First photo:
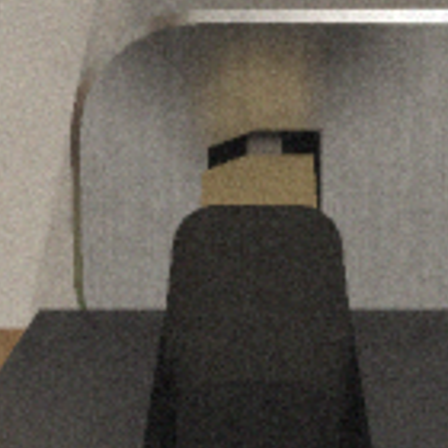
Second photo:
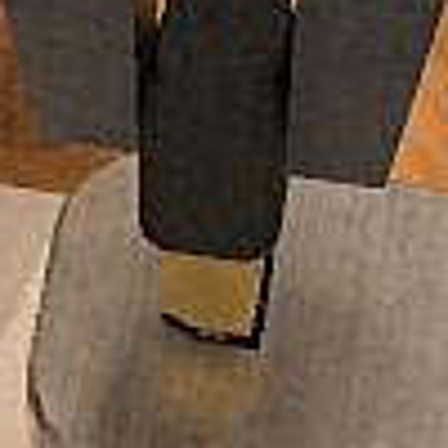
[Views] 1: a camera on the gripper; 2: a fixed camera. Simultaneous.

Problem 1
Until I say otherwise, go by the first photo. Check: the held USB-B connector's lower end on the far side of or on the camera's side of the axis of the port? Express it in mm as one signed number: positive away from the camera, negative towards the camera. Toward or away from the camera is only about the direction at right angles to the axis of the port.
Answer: 0.5
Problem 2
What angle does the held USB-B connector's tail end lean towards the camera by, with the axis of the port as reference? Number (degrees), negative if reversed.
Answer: 3
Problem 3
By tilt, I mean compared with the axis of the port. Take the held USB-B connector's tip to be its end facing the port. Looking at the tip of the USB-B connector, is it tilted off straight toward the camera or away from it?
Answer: Away
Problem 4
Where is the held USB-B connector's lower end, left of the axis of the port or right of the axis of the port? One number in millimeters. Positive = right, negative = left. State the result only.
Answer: -0.5
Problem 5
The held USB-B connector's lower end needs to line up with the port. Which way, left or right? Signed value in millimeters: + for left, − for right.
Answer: -0.5
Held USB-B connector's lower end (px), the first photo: (257, 210)
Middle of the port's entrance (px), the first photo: (264, 187)
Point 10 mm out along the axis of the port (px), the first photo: (266, 261)
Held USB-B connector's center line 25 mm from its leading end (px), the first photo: (257, 407)
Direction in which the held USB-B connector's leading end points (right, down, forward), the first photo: [0.00, -0.18, 0.98]
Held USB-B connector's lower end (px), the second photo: (210, 285)
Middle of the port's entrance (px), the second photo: (217, 294)
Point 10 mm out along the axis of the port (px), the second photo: (222, 224)
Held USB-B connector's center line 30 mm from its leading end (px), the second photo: (224, 34)
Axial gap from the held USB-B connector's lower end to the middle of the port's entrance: 2.2 mm
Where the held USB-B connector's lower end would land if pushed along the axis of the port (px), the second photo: (209, 299)
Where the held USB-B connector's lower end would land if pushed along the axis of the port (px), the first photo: (257, 195)
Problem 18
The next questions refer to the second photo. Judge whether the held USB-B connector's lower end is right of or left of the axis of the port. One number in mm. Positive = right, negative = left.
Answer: -0.5
